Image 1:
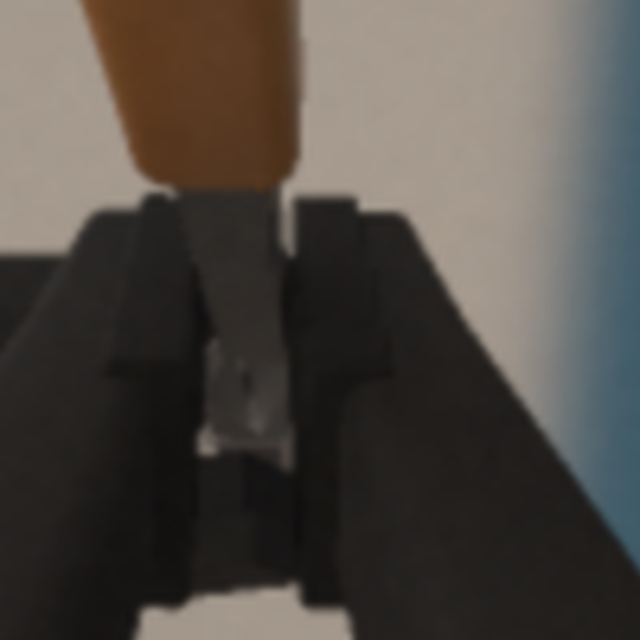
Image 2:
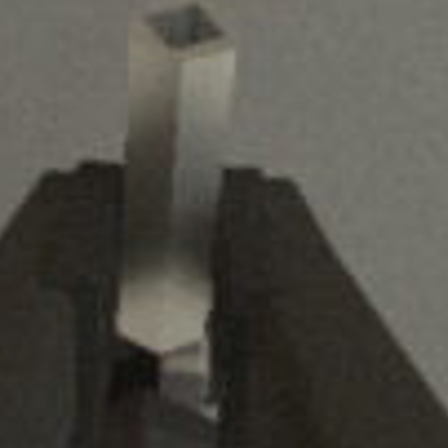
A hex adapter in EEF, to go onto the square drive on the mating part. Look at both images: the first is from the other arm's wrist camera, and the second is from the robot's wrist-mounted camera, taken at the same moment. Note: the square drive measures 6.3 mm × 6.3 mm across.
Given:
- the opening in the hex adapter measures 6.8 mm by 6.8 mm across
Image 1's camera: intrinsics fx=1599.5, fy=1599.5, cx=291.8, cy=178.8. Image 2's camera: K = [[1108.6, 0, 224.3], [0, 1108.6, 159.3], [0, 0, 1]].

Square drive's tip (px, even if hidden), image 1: (255,331)
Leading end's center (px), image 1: (249,385)
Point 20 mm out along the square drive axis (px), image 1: (264,379)
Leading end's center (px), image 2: (161,317)
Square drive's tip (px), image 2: (186,346)
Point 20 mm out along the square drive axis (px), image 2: (196,243)
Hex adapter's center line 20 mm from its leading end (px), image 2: (170,208)
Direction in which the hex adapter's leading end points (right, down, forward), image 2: [-0.09, 0.75, 0.65]
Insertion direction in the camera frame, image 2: [-0.09, 0.75, 0.65]
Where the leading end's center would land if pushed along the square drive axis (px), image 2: (159,349)
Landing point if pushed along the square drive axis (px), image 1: (246,370)
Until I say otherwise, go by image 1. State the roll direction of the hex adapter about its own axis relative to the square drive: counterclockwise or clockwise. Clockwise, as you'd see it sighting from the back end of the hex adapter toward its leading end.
Counterclockwise
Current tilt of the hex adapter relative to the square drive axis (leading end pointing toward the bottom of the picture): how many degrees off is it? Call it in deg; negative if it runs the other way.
0.0
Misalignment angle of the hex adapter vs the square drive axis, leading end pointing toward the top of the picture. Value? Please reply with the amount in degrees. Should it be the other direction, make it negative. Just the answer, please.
0.0
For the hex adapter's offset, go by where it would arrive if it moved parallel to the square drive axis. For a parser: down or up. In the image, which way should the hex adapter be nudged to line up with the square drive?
up
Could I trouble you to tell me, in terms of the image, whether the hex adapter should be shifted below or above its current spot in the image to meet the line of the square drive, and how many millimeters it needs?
Above, 3.6 mm
